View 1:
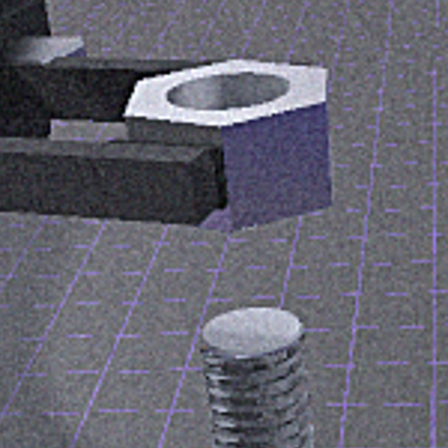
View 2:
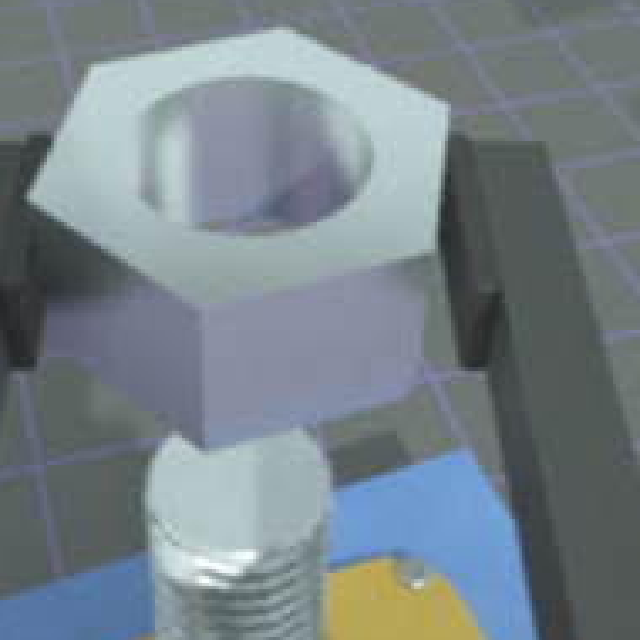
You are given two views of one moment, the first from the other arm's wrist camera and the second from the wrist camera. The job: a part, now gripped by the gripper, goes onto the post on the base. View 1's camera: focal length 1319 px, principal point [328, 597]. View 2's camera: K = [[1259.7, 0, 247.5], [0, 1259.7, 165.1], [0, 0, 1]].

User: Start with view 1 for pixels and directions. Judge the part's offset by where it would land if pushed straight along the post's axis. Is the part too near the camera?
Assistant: Yes
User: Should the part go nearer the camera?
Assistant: No
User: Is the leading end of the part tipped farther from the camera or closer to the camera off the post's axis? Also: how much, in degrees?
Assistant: 0°
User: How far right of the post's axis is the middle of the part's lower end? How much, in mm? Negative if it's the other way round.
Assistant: 0.6
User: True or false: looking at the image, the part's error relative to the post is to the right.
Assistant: True
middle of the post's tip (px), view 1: [250, 328]
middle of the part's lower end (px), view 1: [239, 192]
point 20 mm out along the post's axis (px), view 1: [239, 223]
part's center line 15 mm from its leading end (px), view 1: [229, 103]
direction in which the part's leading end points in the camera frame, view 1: [0.07, 0.80, 0.60]
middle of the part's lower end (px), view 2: [247, 294]
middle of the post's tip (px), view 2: [239, 476]
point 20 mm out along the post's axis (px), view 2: [238, 346]
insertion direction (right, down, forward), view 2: [0.00, 0.77, 0.64]
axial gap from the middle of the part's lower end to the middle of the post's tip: 25.9 mm
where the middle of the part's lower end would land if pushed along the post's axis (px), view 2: [247, 467]
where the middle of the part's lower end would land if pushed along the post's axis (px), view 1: [254, 331]
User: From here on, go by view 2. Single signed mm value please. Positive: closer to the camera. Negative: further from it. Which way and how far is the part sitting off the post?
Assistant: -1.1
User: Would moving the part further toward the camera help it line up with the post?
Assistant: Yes
